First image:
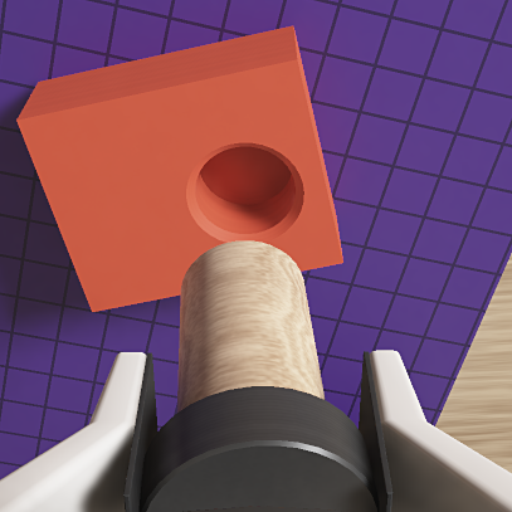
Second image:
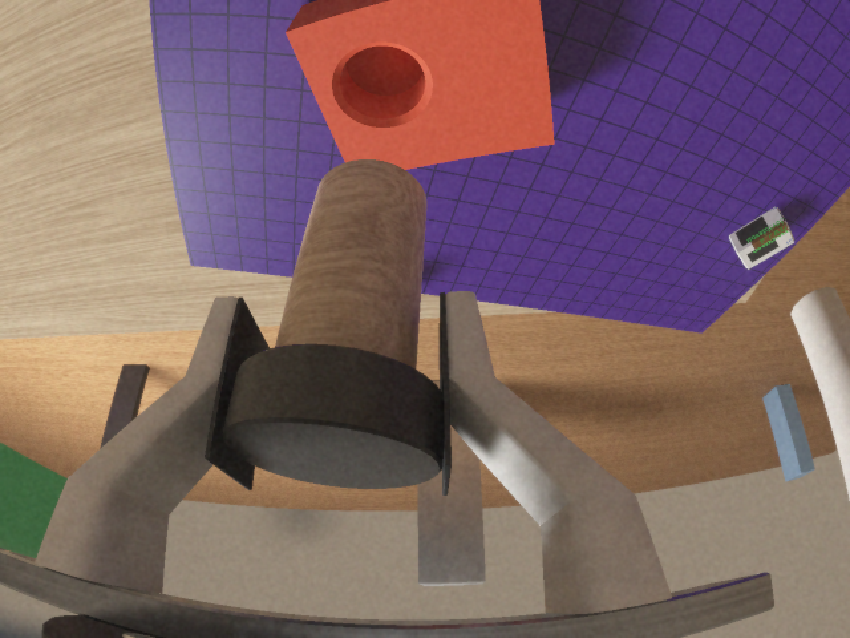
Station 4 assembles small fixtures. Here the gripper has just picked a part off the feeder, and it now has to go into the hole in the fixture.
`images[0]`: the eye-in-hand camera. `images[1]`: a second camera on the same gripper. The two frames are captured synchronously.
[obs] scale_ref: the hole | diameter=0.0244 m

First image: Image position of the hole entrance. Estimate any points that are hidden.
(245, 195)
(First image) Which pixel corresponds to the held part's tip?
(242, 293)
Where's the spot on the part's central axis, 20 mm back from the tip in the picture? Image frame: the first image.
(248, 361)
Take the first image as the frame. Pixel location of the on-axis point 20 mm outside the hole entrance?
(244, 240)
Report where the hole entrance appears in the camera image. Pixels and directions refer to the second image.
(382, 86)
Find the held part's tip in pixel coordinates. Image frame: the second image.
(371, 203)
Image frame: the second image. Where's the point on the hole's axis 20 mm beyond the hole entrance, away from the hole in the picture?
(377, 124)
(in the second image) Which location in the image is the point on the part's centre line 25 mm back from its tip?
(355, 296)
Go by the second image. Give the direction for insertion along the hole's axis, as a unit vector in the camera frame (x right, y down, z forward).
[-0.01, -0.83, 0.56]
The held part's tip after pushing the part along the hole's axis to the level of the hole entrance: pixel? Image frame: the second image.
(382, 99)
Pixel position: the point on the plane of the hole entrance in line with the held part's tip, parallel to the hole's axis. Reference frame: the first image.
(245, 180)
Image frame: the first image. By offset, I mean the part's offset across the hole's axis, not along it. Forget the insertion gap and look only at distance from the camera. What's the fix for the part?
Move it away from the camera.
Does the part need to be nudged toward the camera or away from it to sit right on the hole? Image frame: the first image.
Away from it
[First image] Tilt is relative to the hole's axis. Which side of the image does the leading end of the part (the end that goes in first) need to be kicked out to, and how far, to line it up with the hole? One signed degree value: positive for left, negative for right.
-3.3°
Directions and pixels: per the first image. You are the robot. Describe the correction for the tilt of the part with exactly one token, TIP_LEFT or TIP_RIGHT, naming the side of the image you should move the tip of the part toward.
TIP_RIGHT
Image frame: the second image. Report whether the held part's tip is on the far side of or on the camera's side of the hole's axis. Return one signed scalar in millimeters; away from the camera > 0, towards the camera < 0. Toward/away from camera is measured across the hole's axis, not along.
4.1
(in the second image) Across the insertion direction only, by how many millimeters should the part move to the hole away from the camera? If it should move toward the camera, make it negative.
-4.1 mm
